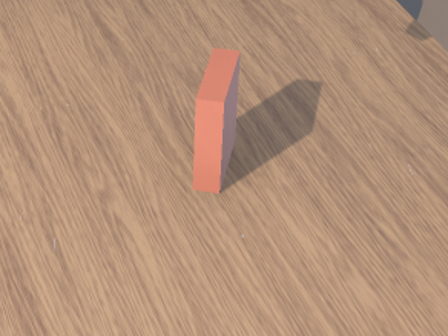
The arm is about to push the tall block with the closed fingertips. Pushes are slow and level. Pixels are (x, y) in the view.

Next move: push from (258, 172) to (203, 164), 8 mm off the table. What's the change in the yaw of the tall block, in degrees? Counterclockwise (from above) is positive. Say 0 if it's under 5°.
-38

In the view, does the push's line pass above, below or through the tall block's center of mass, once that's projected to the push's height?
Below it
